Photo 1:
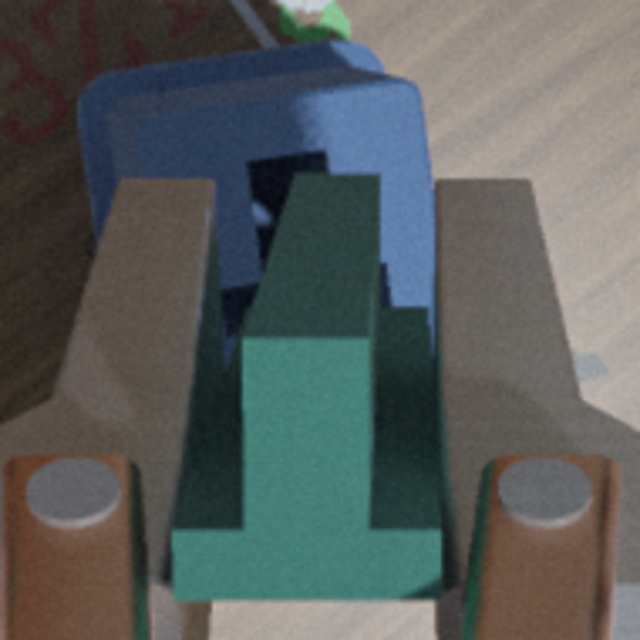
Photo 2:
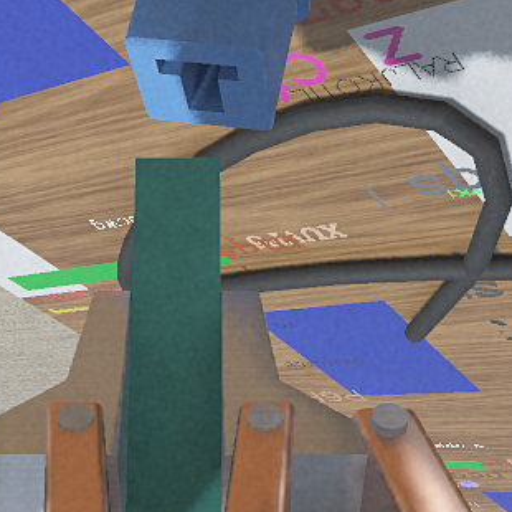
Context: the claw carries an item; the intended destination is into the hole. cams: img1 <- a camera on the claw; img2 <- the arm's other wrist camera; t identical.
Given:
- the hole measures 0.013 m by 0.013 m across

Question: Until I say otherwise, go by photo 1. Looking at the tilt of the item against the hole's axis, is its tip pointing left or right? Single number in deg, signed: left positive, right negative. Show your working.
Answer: Tip at [338, 264]
50 mm back along its center line: [314, 417]
If it were straight, that would be at [509, 373]
The difference has a component of 190.6 px left
At about 19.11 px/mm, that's 190.6 / 19.11 = 10.0 mm
Its back end leans asin(10.0 / 50) = 12° that way, so its tip points right
Final answer: -12

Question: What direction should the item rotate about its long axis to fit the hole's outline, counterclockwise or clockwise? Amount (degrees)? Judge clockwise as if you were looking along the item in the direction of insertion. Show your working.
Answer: Across its tip, its midline runs from [247, 264] to [429, 264]
Matched to the hole, that would run from [247, 276] to [428, 252]
So it's rolled about 7° clockwise
Final answer: Counterclockwise, 7 degrees

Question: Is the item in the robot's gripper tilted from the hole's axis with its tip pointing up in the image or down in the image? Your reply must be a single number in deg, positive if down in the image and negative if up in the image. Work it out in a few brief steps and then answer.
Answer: Tip at [338, 264]
50 mm back along its center line: [314, 417]
If it were straight, that would be at [509, 373]
The difference has a component of 40.2 px down in the image
At about 19.24 px/mm, that's 40.2 / 19.24 = 2.1 mm
Its back end leans asin(2.1 / 50) = 2° that way, so its tip points up in the image
Final answer: -2

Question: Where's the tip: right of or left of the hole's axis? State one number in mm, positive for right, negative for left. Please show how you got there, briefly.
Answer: Tip at [338, 264], hole at [298, 240]
Gap along the axis ≈ 17.1 mm
Pushed straight in, it lands at [298, 239]
Its miss has a component of 0.0 px right
Scale that way ≈ 13.06 px/mm
Offset = 0.0 / 13.06 = 0.0 mm
Final answer: 0.0
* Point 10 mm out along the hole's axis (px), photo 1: [320, 254]
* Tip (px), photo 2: [178, 180]
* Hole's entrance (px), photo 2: [201, 87]
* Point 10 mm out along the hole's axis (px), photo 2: [188, 141]
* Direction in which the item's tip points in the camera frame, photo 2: [0.00, -0.93, 0.36]
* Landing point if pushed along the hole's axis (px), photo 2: [201, 88]

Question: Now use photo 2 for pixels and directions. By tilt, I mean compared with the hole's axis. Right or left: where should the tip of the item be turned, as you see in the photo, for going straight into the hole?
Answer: right

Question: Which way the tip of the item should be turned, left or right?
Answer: It should be turned to the right.
